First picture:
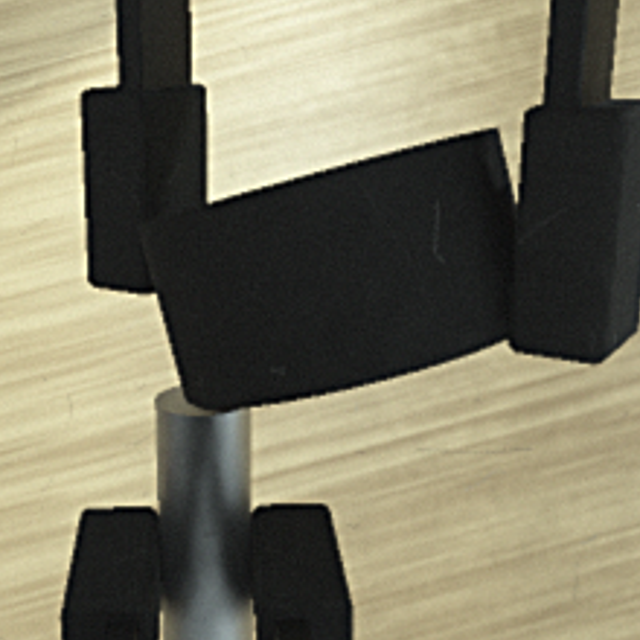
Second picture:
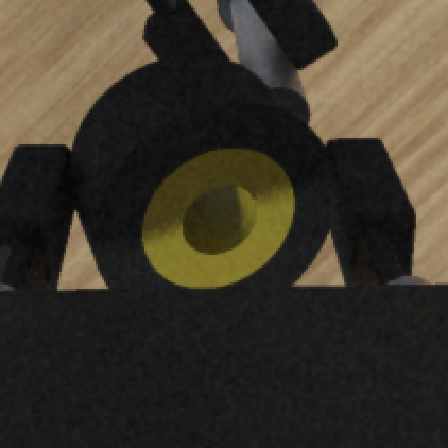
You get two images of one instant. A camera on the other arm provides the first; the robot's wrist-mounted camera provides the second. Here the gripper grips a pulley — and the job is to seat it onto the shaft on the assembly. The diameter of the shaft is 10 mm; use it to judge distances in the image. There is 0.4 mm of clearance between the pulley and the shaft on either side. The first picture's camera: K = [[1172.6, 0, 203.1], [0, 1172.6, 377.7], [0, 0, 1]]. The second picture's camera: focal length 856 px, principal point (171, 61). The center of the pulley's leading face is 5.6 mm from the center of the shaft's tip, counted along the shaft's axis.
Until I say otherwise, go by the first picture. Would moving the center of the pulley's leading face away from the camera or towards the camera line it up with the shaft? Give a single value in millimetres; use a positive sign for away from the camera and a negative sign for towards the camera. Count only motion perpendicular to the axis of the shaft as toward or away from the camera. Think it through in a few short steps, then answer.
The first picture: leading end at (360, 360), shaft at (203, 398)
The second picture: leading end at (179, 158), shaft at (278, 116)
Let g be the gap along the axis, d the offset away from the first picture's camera, and s the offset to the right in the first picture
s ≈ 15.7 mm
In the first picture it looks 3.5 mm out along the axis: 0.94 g + 0.34 d - 0.02 s = 3.5
In the second picture it looks 3.0 mm out along the axis: 0.42 g + 0.86 d + 0.27 s = 3.0
Solving: g = 5.6 mm, d = -4.2 mm
So: 4.2
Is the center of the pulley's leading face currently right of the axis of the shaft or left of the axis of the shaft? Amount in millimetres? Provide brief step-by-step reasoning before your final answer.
Leading end at (360, 360), shaft at (203, 398)
Gap along the axis ≈ 5.6 mm
Pushed straight on, it lands at (359, 414)
Its miss has a component of 156.0 px right
Scale that way ≈ 9.95 px/mm
Offset = 156.0 / 9.95 = 15.7 mm
So: Right, 15.7 mm
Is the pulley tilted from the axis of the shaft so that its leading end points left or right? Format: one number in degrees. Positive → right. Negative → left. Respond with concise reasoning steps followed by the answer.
Leading end at (360, 360)
10 mm back along its center line: (335, 260)
If it were straight, that would be at (363, 259)
The difference has a component of 27.0 px left
At about 10.56 px/mm, that's 27.0 / 10.56 = 2.6 mm
Its tail end leans asin(2.6 / 10) = 15° that way, so its leading end points right
So: 15
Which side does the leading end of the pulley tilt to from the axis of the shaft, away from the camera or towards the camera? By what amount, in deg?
Towards, 11°
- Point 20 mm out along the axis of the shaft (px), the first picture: (199, 205)
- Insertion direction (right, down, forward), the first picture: [0.02, 0.95, 0.32]
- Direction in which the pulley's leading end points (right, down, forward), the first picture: [0.26, 0.96, 0.11]
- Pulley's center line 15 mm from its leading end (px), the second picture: (212, 208)
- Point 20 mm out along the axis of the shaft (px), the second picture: (292, 177)
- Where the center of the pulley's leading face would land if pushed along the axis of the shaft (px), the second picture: (179, 142)
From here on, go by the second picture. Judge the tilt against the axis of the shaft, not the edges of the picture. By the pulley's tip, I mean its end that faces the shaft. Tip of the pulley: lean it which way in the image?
Right
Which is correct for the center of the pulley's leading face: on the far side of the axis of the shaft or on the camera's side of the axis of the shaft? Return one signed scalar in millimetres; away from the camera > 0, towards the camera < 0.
2.9
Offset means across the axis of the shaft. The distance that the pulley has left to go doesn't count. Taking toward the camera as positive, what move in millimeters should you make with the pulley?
2.9 mm
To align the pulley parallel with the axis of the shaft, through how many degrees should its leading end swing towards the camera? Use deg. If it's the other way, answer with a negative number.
-4
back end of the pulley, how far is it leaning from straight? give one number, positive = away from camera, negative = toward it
+4°
